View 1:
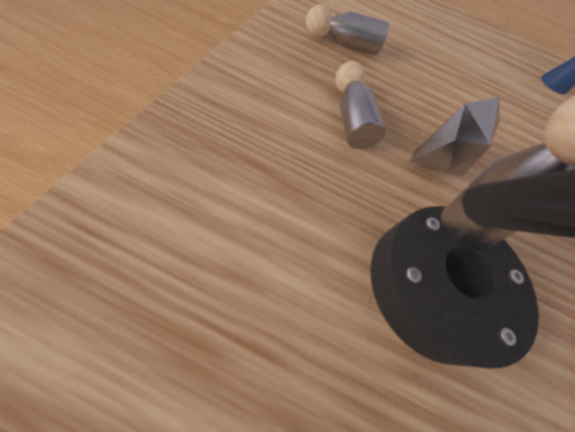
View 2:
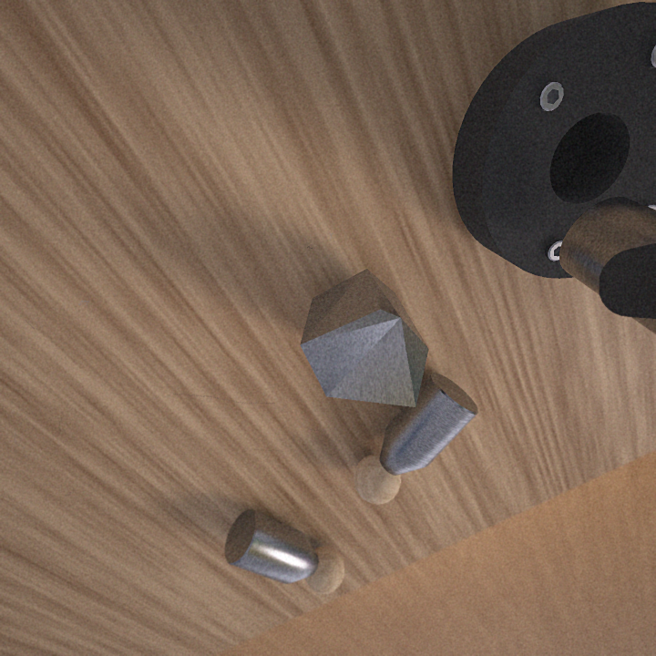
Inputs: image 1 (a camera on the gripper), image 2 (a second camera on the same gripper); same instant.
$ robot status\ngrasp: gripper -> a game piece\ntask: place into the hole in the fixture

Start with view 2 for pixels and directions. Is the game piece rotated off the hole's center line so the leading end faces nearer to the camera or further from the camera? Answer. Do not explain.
nearer

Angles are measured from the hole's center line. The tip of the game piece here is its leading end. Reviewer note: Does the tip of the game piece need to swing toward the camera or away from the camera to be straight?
The tip needs to swing 6° away from the camera.

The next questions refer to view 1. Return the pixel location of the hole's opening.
[469, 272]

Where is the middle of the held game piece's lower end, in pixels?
[467, 225]

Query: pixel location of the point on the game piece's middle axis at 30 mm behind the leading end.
[542, 170]

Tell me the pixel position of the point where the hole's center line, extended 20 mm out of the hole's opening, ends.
[522, 256]

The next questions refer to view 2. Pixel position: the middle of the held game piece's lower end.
[596, 237]

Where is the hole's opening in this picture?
[589, 160]

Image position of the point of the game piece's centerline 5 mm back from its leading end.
[613, 246]

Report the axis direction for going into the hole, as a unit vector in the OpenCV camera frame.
[-0.17, -0.47, 0.86]

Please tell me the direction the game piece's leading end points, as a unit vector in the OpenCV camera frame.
[-0.24, -0.59, 0.77]

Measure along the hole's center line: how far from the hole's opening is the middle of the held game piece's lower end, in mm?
11.6 mm

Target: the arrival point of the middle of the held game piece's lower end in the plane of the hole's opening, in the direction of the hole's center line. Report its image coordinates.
[561, 224]

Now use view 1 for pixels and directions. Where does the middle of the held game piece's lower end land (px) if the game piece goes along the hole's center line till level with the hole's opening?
[443, 237]

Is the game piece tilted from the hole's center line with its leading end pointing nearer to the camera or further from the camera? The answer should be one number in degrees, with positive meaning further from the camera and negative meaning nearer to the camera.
7
